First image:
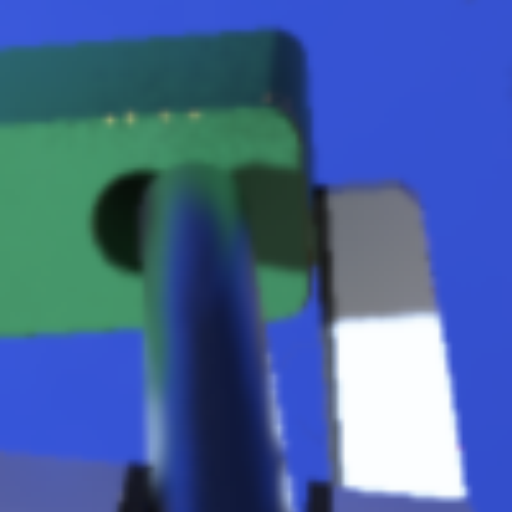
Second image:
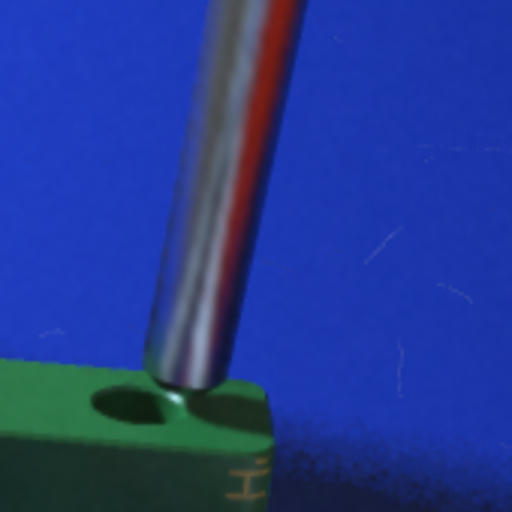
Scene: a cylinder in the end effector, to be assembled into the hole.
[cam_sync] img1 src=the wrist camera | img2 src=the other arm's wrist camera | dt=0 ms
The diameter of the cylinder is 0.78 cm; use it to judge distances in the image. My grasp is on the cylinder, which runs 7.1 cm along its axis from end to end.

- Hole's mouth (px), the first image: (148, 224)
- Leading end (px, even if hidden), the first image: (194, 208)
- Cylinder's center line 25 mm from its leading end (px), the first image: (203, 316)
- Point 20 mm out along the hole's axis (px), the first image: (129, 313)
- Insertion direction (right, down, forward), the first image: [0.05, -0.43, 0.90]
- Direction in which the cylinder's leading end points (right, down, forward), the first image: [-0.03, -0.41, 0.91]
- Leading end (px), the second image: (181, 384)
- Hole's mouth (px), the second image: (139, 404)
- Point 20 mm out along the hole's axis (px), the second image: (162, 180)
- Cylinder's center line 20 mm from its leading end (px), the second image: (225, 161)
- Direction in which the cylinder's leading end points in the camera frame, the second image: [-0.15, 0.87, 0.47]
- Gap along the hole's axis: 1.6 mm
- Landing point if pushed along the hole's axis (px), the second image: (179, 401)
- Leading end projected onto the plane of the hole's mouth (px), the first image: (195, 202)

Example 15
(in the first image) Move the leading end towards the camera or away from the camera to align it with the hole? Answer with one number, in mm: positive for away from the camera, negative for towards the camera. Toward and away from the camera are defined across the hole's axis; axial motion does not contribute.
2.4

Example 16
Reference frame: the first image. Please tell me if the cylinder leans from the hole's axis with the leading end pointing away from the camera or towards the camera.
Away

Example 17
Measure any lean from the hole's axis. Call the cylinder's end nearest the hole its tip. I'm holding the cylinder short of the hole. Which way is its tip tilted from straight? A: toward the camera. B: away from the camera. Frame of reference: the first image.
B

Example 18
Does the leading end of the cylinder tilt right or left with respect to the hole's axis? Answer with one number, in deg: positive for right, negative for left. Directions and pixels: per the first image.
-4.0

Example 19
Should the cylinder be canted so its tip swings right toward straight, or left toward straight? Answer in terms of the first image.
Right

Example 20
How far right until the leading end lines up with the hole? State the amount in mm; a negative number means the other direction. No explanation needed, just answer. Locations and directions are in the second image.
-3.5
